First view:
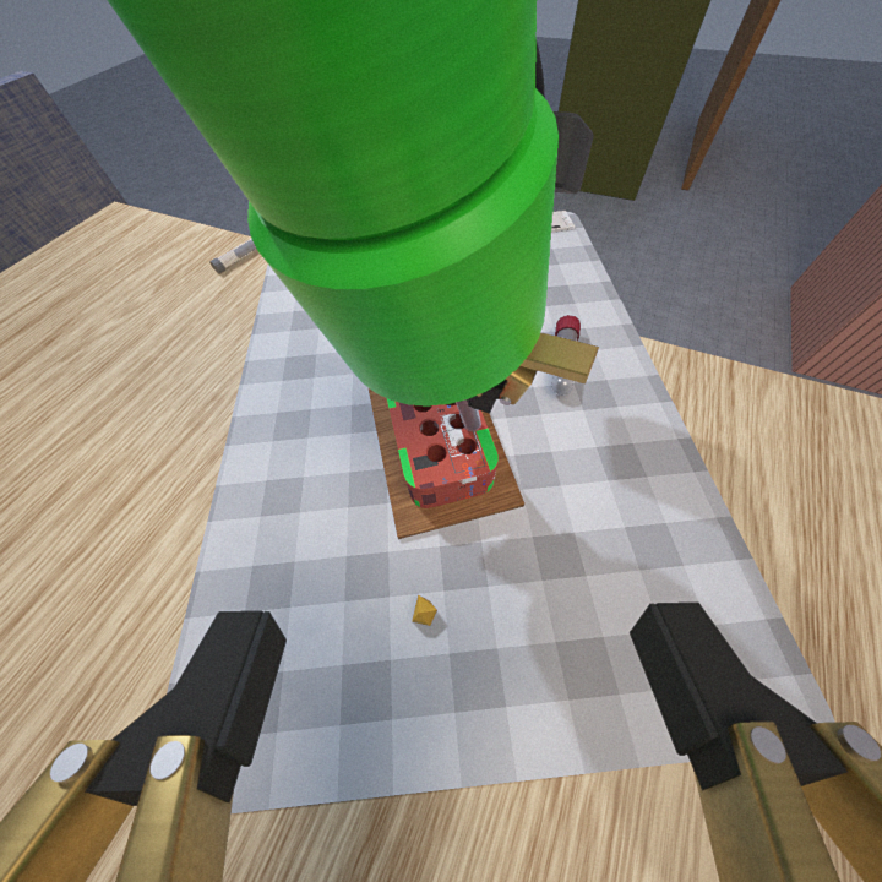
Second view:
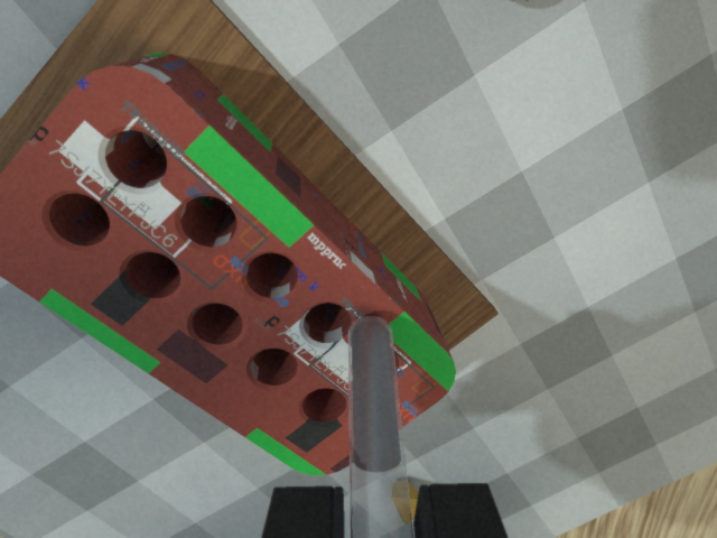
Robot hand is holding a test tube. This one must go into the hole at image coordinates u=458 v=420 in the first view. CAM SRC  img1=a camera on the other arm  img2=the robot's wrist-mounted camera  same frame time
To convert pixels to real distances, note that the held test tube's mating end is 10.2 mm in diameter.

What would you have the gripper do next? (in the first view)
Tilt the test tube's tail end 9 degrees right and 9 degrees away from the camera, pivoting on its tip. Shift the test tube 8.8 mm left and 4.3 mm away from the camera. Then guide it straight in.
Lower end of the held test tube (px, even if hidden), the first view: [472, 424]
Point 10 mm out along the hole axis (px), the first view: [458, 411]
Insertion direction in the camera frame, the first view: [0.04, 0.51, 0.86]
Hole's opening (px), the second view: [327, 325]
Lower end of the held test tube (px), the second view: [369, 329]
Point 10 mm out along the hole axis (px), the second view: [329, 351]
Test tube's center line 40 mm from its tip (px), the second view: [379, 500]
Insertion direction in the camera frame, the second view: [-0.10, -0.45, 0.89]
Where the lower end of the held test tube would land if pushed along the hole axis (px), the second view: [368, 324]
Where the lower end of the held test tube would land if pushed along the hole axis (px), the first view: [472, 426]
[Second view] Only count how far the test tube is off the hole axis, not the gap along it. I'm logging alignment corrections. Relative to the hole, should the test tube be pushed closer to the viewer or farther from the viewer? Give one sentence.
It should be pushed closer to the viewer.
